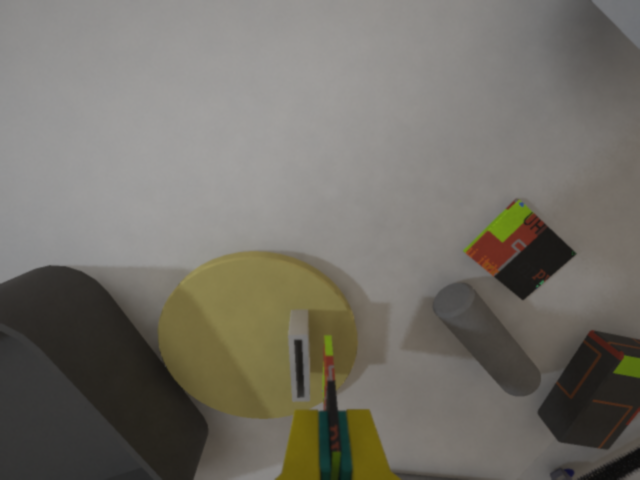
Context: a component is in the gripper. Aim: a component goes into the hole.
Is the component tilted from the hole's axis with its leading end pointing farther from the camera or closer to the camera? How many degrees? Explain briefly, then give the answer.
If it were straight, the component would be seen about 43° from end-on
It's seen about 52° from end-on
Its back end leans 52 - 43 = 9° farther from the camera, so its leading end points closer to the camera
Final answer: 9° closer
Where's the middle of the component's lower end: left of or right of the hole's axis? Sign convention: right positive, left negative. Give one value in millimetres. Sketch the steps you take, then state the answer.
Leading end at (326, 361), hole at (299, 369)
Gap along the axis ≈ 2.0 mm
Pushed straight in, it lands at (326, 357)
Its miss has a component of 26.7 px right
Scale that way ≈ 3.07 px/mm
Offset = 26.7 / 3.07 = 8.7 mm
Final answer: +8.7
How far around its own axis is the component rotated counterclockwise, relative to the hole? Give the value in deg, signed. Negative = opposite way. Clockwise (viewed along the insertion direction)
-2
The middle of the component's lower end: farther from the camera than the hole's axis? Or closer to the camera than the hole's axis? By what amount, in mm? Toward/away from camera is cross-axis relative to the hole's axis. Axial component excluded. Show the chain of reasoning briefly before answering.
Leading end at (326, 361), hole at (299, 369)
Gap along the axis ≈ 2.0 mm
Pushed straight in, it lands at (326, 357)
Its miss has a component of 12.1 px closer to the camera
Scale that way ≈ 2.42 px/mm
Offset = 12.1 / 2.42 = 5.0 mm
Final answer: 5.0 mm closer
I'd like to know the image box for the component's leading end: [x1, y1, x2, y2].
[322, 334, 331, 385]
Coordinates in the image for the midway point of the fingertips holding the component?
(331, 426)
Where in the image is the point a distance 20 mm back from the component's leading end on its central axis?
(330, 425)
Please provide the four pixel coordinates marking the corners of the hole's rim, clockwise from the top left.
(293, 339), (302, 339), (304, 397), (297, 397)
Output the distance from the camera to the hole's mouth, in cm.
11.2 cm
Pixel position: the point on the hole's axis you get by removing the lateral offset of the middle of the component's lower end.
(299, 374)
